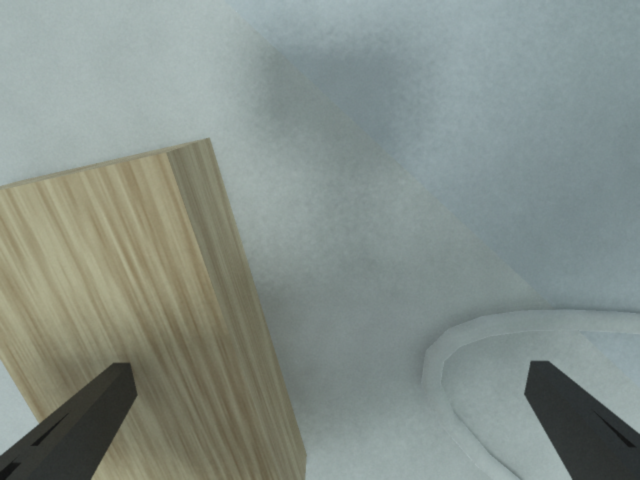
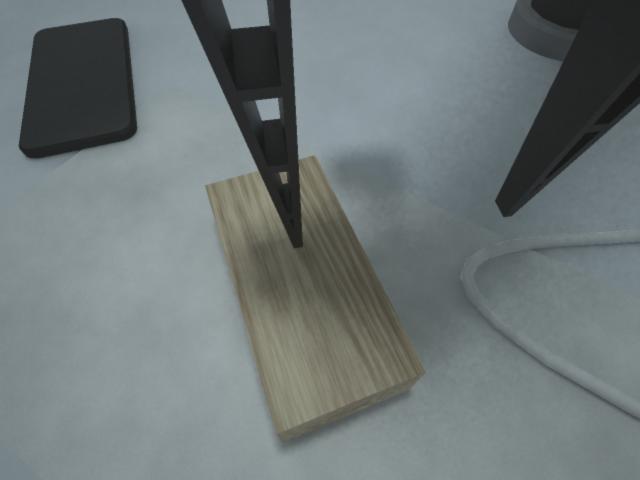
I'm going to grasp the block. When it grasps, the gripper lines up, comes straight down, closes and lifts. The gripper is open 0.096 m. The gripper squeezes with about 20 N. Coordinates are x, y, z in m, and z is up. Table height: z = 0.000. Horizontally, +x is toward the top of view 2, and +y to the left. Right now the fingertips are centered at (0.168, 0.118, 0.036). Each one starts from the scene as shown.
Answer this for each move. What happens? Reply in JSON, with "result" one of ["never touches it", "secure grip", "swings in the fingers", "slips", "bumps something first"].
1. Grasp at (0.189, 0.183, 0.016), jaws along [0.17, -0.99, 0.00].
{"result": "secure grip"}
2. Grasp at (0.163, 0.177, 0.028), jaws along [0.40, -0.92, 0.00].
{"result": "secure grip"}
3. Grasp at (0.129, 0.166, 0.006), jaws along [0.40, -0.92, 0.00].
{"result": "secure grip"}
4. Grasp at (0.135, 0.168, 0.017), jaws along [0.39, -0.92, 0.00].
{"result": "secure grip"}
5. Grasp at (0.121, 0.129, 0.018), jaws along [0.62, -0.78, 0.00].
{"result": "bumps something first"}
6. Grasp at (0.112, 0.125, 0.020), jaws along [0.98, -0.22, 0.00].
{"result": "slips"}
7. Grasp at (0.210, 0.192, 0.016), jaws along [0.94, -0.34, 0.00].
{"result": "bumps something first"}
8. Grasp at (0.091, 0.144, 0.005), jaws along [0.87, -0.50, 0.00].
{"result": "slips"}
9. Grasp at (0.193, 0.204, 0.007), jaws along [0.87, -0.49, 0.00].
{"result": "slips"}
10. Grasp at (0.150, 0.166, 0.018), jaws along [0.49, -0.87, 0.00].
{"result": "secure grip"}
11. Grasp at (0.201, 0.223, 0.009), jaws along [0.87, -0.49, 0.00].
{"result": "never touches it"}
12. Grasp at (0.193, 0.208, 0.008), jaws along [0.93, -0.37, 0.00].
{"result": "slips"}
